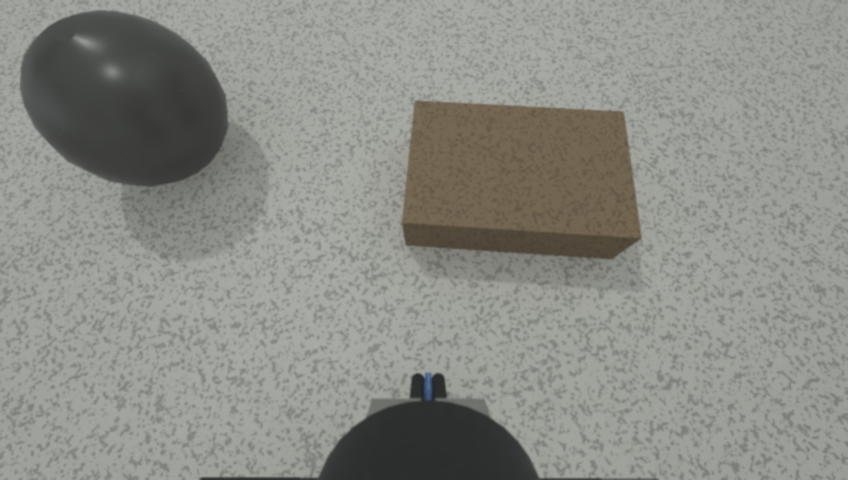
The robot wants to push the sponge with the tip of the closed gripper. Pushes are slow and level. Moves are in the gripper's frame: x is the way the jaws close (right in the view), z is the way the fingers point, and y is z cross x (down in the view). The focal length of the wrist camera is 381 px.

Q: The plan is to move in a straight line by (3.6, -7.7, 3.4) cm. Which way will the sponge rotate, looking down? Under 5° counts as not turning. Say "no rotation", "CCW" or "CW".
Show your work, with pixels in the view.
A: The push goes from (428, 393) to (501, 206).
In the view, it goes mostly up.
The center of mass is at (512, 179). Projected to the push's height, it's at (510, 186).
The push's line passes through the center of mass.
Pushing up, through the center of mass, slides it with almost no turn.
Answer: no rotation
